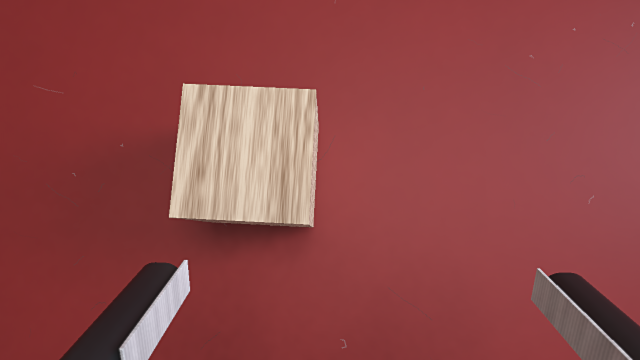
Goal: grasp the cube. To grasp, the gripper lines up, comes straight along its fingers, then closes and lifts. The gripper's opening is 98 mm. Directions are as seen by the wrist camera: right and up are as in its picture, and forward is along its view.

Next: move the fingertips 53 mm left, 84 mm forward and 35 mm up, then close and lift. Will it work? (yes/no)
yes

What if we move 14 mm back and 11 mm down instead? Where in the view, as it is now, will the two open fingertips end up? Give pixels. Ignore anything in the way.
(169, 334) and (565, 345)

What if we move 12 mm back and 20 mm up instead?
(172, 208) and (560, 217)

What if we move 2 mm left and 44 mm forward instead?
(219, 248) and (466, 254)

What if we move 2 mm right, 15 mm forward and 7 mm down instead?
(210, 287) and (514, 295)

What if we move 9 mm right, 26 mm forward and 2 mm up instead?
(238, 250) and (517, 257)

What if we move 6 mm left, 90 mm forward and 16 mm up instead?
(236, 201) and (426, 205)

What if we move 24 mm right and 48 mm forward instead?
(285, 246) and (527, 252)
